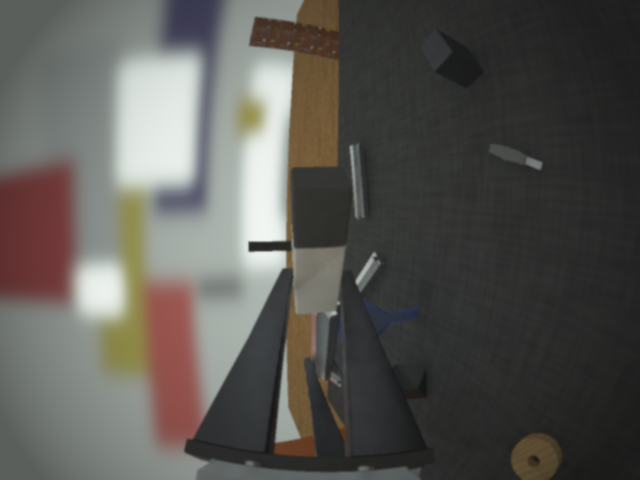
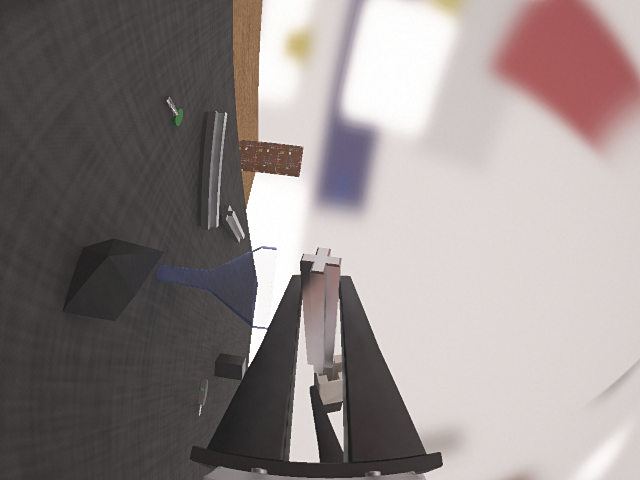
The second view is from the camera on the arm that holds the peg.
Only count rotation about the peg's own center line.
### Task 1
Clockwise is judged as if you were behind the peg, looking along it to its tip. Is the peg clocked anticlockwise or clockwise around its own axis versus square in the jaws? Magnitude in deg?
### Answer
Clockwise, 9.4 degrees
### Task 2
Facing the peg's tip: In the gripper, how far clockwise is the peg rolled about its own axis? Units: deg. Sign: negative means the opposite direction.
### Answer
-9.4
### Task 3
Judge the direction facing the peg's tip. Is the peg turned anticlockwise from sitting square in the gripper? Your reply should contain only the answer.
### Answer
Yes
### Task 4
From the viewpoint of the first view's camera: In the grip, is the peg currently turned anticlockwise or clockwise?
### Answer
Anticlockwise
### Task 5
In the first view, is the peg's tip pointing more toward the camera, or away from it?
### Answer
Toward
